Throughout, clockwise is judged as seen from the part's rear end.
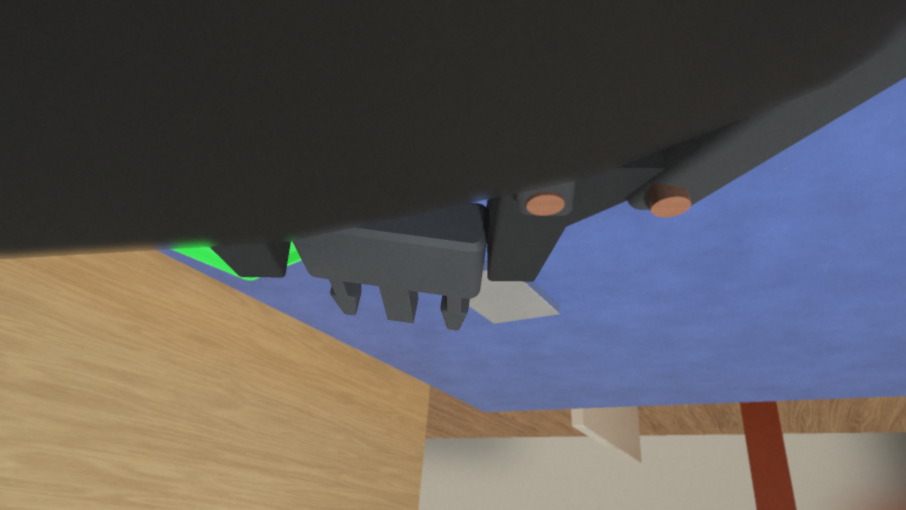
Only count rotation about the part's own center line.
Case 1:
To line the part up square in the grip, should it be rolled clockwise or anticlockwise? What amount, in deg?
Anticlockwise, 8°

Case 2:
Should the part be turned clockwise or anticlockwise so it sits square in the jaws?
Anticlockwise
